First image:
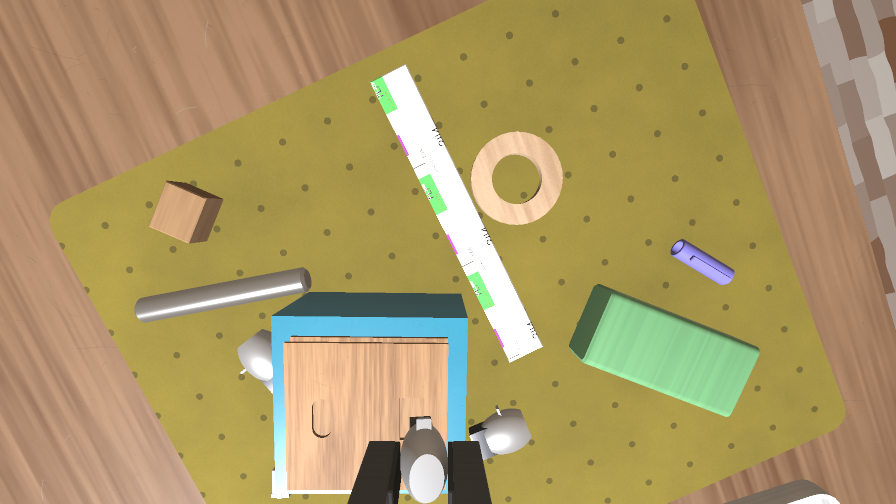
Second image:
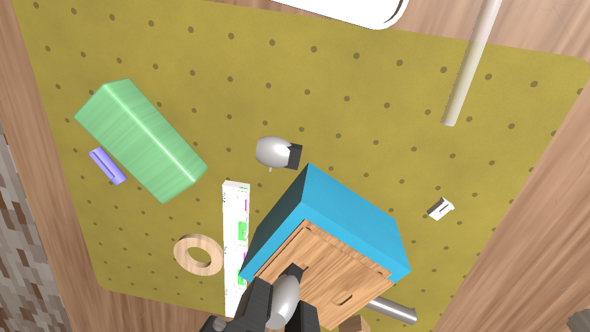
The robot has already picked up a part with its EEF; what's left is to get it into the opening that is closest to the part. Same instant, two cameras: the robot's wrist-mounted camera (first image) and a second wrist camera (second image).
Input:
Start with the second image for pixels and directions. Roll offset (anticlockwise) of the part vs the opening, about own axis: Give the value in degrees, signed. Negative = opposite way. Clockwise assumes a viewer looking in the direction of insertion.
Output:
1
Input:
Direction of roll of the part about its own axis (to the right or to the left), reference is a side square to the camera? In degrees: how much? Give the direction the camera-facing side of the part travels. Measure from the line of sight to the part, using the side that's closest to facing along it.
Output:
18° right
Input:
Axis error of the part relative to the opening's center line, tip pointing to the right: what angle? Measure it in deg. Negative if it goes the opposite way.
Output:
8
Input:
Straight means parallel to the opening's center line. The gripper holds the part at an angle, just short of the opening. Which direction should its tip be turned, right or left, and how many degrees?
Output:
Left, 8 degrees
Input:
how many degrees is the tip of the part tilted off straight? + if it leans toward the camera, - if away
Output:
+2°
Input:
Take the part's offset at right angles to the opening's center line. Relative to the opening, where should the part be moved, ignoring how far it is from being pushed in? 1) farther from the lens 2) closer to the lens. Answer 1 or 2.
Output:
1
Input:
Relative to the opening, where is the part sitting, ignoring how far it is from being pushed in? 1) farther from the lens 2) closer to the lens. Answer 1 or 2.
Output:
2
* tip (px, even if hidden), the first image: (420, 435)
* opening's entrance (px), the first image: (412, 419)
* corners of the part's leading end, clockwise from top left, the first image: (409, 417), (429, 416), (430, 454), (410, 455)
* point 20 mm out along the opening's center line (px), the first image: (408, 448)
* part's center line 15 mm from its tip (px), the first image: (423, 455)
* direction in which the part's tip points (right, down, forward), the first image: [-0.14, -0.01, 0.99]
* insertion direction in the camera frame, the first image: [-0.02, -0.10, 0.99]
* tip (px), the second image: (291, 272)
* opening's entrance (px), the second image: (294, 270)
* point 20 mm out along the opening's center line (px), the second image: (289, 300)
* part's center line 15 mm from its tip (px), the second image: (283, 294)
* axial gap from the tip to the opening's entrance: 5.7 mm
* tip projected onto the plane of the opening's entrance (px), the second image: (292, 264)
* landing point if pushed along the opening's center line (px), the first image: (420, 427)
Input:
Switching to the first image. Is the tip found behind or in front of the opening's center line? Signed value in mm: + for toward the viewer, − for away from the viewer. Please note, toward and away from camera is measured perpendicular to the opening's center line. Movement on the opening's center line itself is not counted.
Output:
-3.3
